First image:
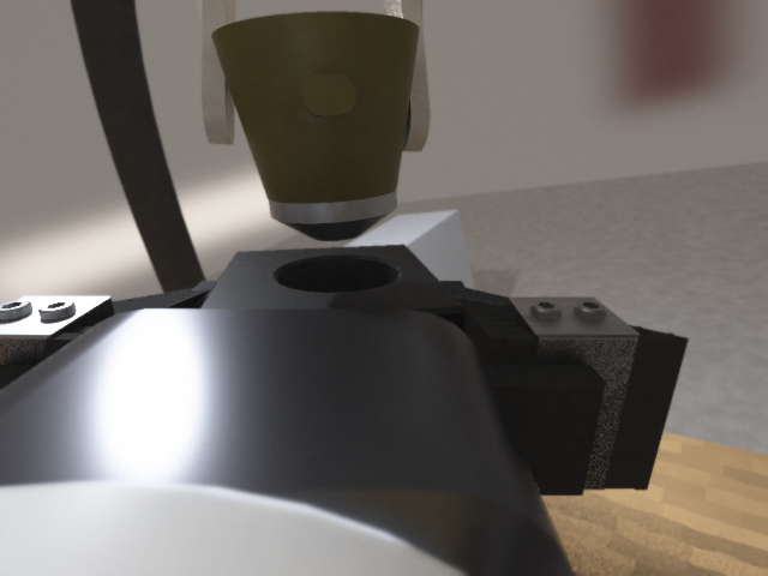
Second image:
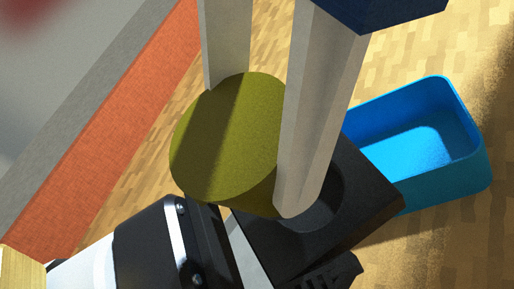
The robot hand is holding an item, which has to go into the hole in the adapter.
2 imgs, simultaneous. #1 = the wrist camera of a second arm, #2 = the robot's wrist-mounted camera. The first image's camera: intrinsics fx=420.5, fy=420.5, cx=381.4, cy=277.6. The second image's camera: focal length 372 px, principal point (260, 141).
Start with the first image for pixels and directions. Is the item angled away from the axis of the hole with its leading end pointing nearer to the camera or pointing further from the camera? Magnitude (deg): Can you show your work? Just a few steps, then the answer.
If it were straight, the item would be seen about 78° from end-on
It's seen about 76° from end-on
Its rear end leans 78 - 76 = 2° nearer to the camera, so its leading end points further from the camera
So: 2 degrees further
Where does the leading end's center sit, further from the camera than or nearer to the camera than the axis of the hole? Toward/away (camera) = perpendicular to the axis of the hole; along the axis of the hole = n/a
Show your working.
The first image: leading end at (337, 234), hole at (338, 270)
The second image: leading end at (287, 186), hole at (303, 191)
Let g be the gap along the axis, d the offset away from the first image's camera, and s the offset to the right in the first image
s ≈ -0.1 mm
In the first image it looks 9.3 mm out along the axis: 0.96 g + 0.29 d = 9.3
In the second image it looks -3.6 mm across the axis (right is positive): 0.99 d - 0.15 s = -3.6
Solving: g = 10.8 mm, d = -3.7 mm
So: Nearer
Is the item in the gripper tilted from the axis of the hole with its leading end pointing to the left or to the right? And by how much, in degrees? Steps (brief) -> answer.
Leading end at (337, 234)
30 mm back along its center line: (325, 109)
If it were straight, that would be at (332, 109)
The difference has a component of 7.0 px to the left
At about 4.29 px/mm, that's 7.0 / 4.29 = 1.6 mm
Its rear end leans asin(1.6 / 30) = 3° that way, so its leading end points to the right
So: 3 degrees right
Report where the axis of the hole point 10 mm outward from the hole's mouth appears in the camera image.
(337, 235)
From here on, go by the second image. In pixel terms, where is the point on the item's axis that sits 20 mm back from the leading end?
(264, 165)
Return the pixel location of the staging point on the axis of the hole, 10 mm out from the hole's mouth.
(295, 182)
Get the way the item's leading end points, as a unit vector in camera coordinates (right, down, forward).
[0.46, 0.47, 0.75]
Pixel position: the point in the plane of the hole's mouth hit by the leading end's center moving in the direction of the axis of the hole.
(296, 195)
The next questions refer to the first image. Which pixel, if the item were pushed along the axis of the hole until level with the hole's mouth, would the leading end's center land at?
(338, 274)
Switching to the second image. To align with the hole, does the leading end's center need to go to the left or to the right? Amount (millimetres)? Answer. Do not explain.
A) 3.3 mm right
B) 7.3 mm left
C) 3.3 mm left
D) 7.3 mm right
A
